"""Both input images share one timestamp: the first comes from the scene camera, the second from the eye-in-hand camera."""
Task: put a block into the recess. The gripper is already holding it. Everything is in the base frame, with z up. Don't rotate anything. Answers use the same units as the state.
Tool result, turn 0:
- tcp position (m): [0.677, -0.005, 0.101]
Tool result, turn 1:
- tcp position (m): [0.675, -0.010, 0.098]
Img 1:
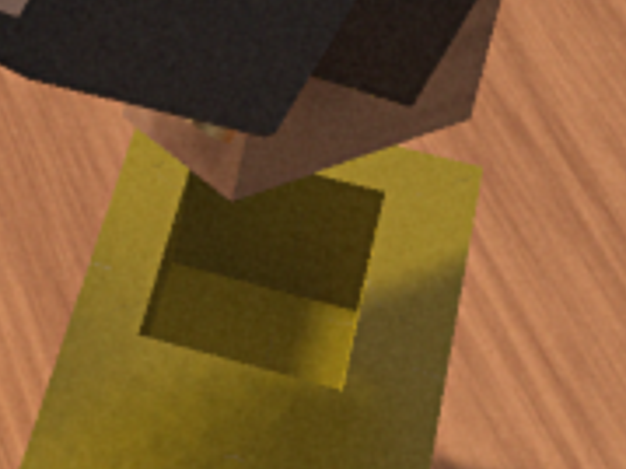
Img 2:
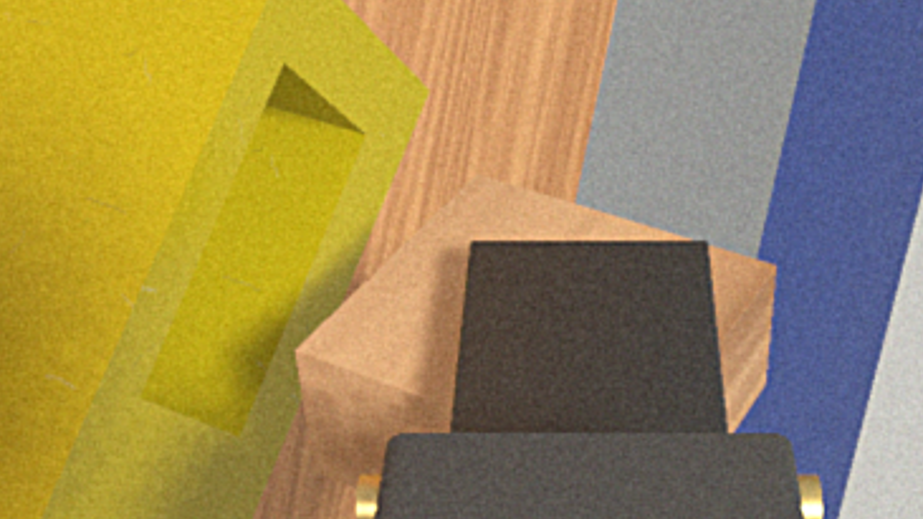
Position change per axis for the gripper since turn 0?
[-0.002, -0.005, -0.003]
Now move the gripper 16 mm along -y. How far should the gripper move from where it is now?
[0.000, -0.016, 0.000]
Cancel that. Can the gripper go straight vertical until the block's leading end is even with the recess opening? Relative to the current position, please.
[0.000, 0.000, -0.018]
